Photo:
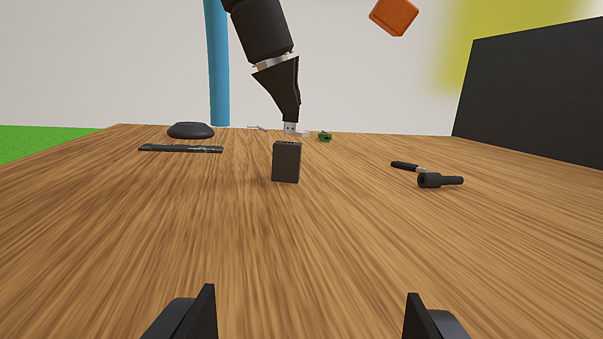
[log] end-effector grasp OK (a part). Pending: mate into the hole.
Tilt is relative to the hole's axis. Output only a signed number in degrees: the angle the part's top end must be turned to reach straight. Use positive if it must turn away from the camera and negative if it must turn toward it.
-8.4
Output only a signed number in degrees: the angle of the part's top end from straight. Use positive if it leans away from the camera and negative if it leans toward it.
8.4
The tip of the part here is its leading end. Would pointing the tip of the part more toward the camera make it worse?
Yes
